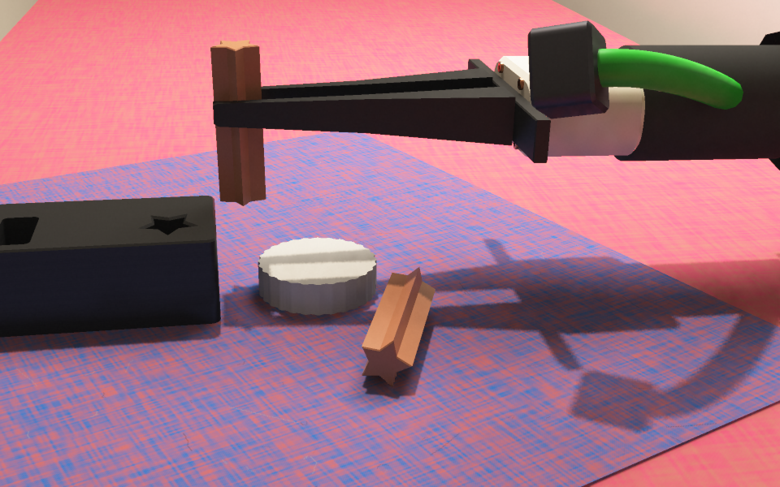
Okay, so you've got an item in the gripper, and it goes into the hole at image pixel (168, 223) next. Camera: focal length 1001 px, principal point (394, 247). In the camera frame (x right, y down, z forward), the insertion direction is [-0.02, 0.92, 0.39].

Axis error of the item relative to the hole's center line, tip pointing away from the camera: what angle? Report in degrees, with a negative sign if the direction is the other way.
1
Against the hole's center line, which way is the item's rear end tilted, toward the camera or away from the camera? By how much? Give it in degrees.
Toward, 1°
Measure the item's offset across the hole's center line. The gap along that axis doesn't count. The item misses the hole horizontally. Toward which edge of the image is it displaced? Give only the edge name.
right
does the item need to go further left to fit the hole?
yes
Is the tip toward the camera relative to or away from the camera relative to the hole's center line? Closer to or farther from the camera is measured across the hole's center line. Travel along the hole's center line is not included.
Away
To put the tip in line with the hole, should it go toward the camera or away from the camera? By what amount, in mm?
Toward, 20.3 mm
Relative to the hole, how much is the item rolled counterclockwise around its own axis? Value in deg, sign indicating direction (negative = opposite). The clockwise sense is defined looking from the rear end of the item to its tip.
-2
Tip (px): (243, 198)
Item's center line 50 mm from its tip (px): (237, 87)
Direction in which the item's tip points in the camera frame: [-0.01, 0.91, 0.41]
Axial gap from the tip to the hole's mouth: 2.3 mm
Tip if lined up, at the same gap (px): (168, 218)
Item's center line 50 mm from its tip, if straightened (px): (238, 86)
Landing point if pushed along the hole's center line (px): (243, 203)
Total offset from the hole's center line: 37.9 mm
